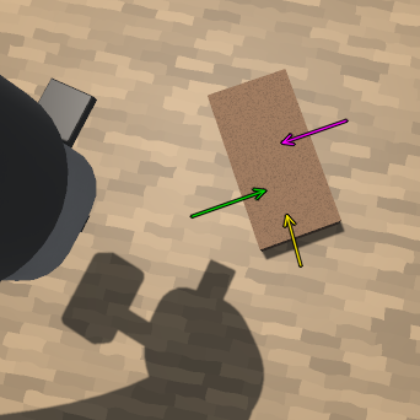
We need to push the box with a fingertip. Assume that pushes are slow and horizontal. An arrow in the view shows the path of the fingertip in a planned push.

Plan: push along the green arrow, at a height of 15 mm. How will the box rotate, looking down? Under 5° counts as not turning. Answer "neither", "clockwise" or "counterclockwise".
counterclockwise
